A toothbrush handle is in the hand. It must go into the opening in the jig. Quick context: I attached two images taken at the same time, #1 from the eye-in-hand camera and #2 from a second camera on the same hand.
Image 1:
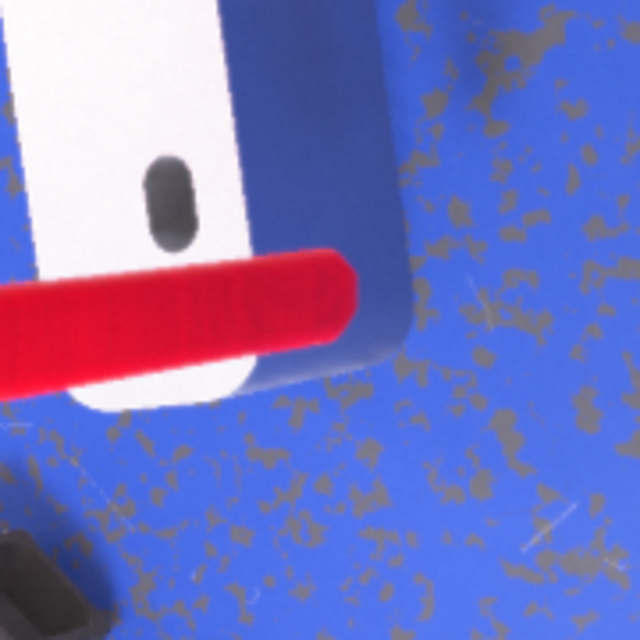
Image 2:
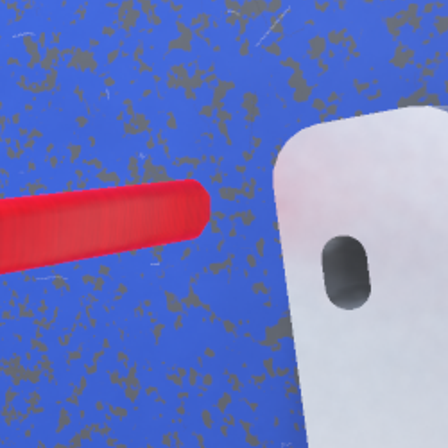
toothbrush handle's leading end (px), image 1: (343, 292)
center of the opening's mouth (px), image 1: (170, 204)
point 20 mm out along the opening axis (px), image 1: (65, 210)
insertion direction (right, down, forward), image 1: [0.69, -0.13, 0.71]
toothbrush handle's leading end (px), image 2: (201, 207)
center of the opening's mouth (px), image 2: (345, 272)
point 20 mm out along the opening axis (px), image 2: (288, 288)
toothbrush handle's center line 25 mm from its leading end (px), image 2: (121, 219)
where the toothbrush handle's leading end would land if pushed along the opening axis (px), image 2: (207, 206)
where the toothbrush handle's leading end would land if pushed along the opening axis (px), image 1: (353, 291)

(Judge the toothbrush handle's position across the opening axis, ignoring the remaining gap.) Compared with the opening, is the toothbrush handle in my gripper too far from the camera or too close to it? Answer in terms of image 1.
It's too close to the camera.

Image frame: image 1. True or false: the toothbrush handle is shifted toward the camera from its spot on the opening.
True

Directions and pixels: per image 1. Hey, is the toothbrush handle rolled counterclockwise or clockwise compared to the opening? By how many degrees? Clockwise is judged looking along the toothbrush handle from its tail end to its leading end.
12 degrees clockwise

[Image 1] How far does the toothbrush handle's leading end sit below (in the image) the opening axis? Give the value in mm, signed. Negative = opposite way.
12.1
